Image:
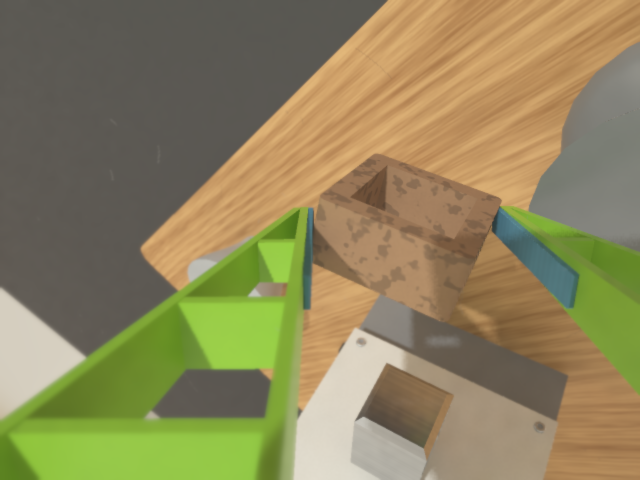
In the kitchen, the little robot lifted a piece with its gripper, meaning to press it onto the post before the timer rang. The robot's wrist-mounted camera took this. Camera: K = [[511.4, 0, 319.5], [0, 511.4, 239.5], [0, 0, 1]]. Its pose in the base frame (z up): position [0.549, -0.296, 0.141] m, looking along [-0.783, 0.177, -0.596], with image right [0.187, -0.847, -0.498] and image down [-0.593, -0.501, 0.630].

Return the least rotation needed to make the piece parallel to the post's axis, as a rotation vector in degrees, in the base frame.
[4, -17, 3]
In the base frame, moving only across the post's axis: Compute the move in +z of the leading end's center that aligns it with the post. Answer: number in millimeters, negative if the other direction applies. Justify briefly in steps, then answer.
Move right ≈ 9.7 mm, along [0.22, -0.94, -0.25]
Move away from the camera ≈ -11.4 mm, along [-0.06, 0.24, -0.97]
z: 9.7 × -0.25 + -11.4 × -0.97 = 8.6 mm
Answer: 8.6
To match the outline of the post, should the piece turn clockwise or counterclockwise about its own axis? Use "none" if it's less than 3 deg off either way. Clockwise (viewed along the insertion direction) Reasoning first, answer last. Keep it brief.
Across its leading end, its midline runs from x=336, y=230 to x=464, y=285
Matched to the post, that would run from x=336, y=229 to x=464, y=286
So it's rolled about 2° counterclockwise
Answer: none
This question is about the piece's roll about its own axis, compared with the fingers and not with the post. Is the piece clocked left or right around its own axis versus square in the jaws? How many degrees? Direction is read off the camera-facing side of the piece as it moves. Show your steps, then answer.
Across its leading end, its midline runs from x=336, y=230 to x=464, y=285
Square in the fingers, that would run from x=329, y=246 to x=464, y=267
So it's rolled about 27° left
Answer: Left, 27 deg
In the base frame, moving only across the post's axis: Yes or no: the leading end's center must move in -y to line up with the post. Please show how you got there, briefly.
Move right ≈ 9.7 mm, along [0.22, -0.94, -0.25]
Move away from the camera ≈ -11.4 mm, along [-0.06, 0.24, -0.97]
y: 9.7 × -0.94 + -11.4 × 0.24 = -11.9 mm
Answer: Yes
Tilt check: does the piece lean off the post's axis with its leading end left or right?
Left
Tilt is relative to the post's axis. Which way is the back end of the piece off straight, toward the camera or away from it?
Away from the camera, by 16°.
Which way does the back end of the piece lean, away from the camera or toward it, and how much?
Away from the camera, 16 degrees.
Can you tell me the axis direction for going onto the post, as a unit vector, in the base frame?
[-0.97, -0.22, 0.00]
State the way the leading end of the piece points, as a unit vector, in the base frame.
[-0.94, -0.17, 0.30]
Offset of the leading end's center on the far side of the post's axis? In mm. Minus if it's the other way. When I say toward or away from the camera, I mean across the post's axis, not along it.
11.4
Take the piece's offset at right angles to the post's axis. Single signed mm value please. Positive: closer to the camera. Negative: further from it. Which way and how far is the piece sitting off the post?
-11.4
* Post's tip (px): x=405, y=405
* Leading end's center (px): x=397, y=257
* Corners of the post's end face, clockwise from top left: x=390, y=366, x=447, y=394, x=423, y=448, x=363, y=416
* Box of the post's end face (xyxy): [363, 366, 447, 448]
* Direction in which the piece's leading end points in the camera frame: [-0.18, 0.83, 0.53]
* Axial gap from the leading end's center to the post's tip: 51.4 mm
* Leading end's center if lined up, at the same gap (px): x=431, y=301
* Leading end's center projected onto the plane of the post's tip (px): x=381, y=364
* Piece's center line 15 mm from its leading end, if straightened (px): x=404, y=212
